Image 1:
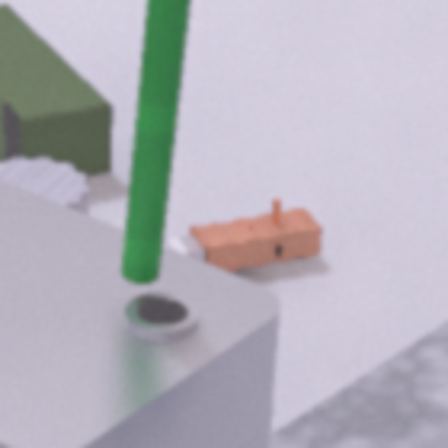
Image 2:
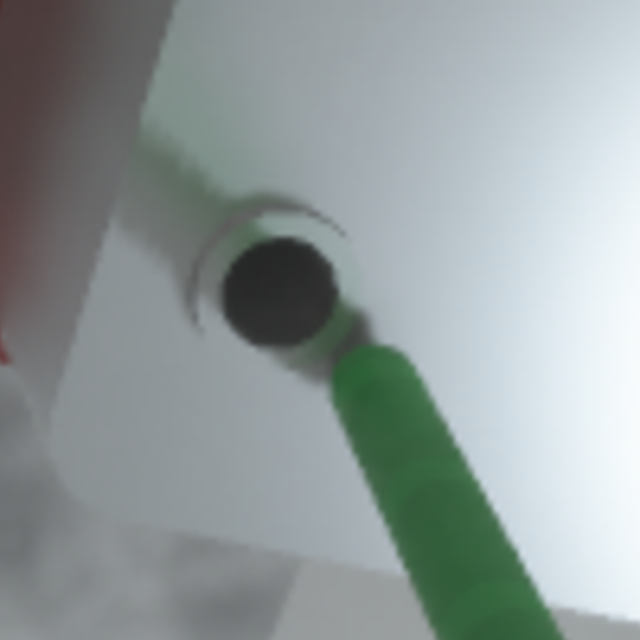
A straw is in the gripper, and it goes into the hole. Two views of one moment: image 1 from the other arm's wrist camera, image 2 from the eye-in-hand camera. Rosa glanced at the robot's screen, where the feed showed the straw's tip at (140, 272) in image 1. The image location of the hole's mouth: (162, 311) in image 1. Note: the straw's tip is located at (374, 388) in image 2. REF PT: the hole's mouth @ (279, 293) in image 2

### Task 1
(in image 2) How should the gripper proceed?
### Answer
Tilt the straw's back end 6° to the right and 8° toward the bottom of the picture, pivoting on its tip. Move the straw 4.8 mm to the left and 5.3 mm toward the top of the picture. Then slide it straight in.
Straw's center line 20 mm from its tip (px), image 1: (154, 138)
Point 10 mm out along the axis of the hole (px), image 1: (164, 238)
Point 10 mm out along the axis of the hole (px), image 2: (321, 362)
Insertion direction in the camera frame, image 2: [-0.26, -0.37, 0.89]
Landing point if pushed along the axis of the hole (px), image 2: (367, 377)
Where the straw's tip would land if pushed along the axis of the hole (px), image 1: (140, 283)
